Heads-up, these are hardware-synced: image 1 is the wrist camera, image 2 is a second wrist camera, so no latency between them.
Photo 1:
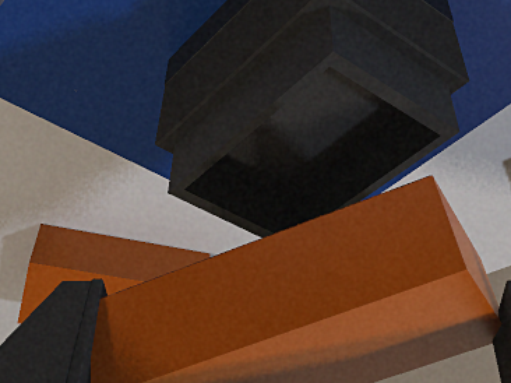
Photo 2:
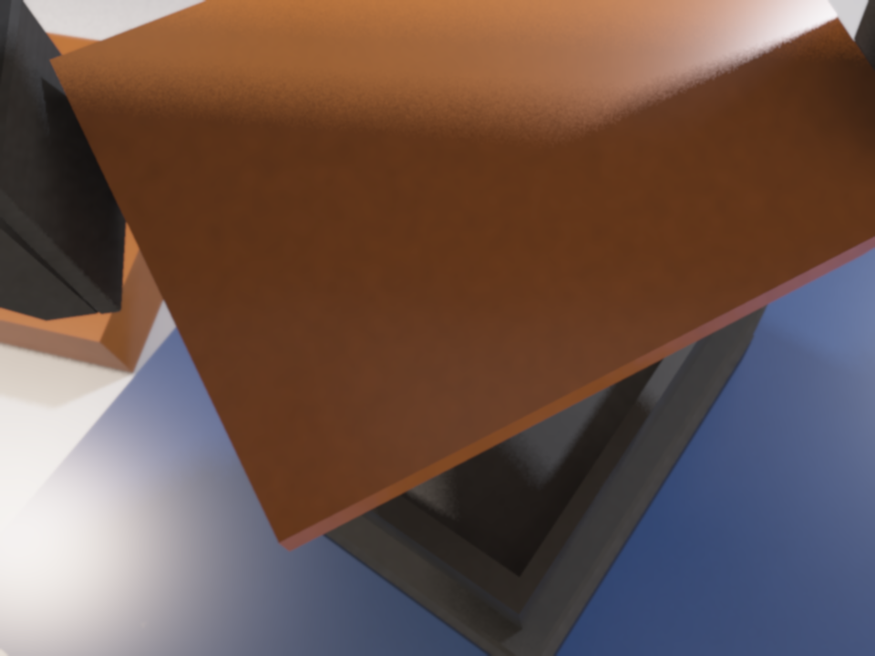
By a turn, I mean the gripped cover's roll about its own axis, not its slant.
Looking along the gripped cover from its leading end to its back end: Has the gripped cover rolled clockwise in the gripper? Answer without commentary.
yes
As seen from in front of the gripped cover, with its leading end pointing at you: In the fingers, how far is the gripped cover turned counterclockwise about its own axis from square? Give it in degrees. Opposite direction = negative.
-21
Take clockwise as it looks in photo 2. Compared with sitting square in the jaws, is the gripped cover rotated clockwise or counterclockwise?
counterclockwise
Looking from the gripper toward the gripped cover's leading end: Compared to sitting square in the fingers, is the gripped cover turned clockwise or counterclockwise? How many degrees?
counterclockwise, 21°
